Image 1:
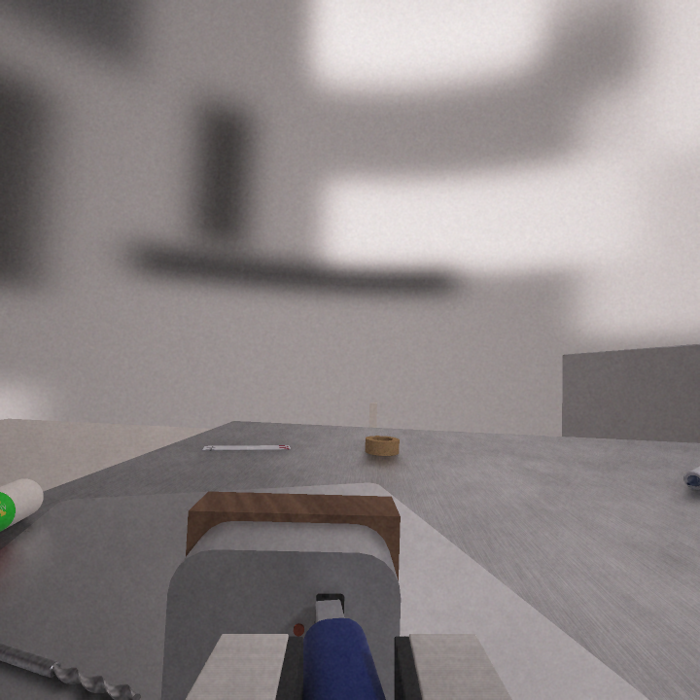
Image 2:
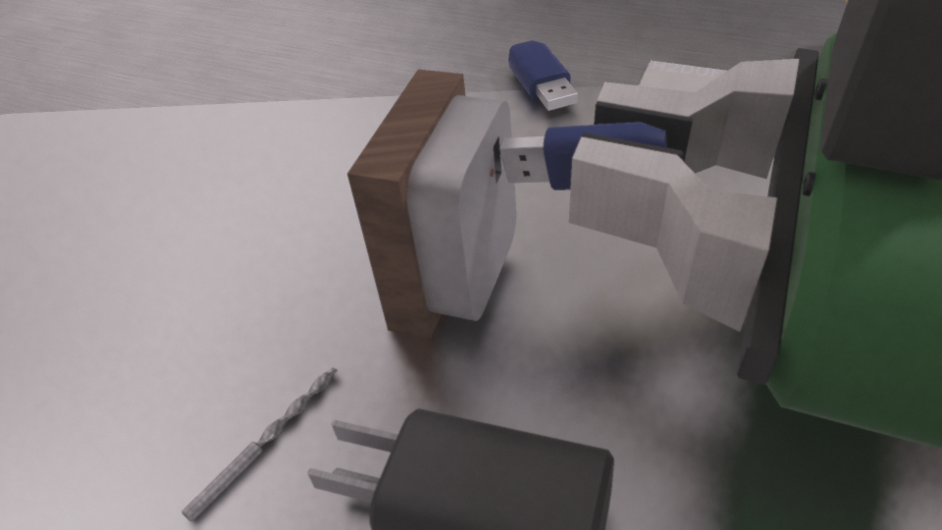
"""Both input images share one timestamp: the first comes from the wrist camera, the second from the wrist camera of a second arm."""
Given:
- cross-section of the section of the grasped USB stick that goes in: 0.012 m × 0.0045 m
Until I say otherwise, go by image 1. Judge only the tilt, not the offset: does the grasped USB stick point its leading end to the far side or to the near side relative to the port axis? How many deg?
far side, 8°
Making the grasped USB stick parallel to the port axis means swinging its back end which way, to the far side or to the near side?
far side
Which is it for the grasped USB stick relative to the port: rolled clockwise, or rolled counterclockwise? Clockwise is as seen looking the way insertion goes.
counterclockwise
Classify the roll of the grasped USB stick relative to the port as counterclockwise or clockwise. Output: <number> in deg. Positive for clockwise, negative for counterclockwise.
-2
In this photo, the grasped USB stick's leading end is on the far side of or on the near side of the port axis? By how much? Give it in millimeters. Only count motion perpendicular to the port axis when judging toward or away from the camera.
0 mm
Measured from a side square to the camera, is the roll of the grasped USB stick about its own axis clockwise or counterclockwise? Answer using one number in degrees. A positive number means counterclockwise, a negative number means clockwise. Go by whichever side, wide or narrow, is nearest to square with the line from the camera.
-9
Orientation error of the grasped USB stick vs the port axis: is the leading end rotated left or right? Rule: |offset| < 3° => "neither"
left
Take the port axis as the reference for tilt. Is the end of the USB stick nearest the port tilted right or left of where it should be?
left
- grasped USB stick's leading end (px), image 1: [327, 637]
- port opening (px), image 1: [328, 629]
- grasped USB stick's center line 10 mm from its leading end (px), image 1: [333, 673]
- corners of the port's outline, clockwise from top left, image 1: [315, 593], [344, 593], [341, 666], [312, 665]
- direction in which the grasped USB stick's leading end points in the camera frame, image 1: [-0.13, 0.19, 0.97]
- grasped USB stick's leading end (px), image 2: [505, 161]
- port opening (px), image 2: [497, 160]
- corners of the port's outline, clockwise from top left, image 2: [498, 134], [501, 172], [496, 184], [492, 146]
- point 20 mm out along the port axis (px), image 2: [571, 170]
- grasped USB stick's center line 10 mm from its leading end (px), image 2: [542, 159]
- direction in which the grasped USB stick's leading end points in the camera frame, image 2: [-0.95, -0.01, 0.32]
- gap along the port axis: 2 mm
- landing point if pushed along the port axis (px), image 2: [497, 159]
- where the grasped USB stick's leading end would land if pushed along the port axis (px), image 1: [328, 628]
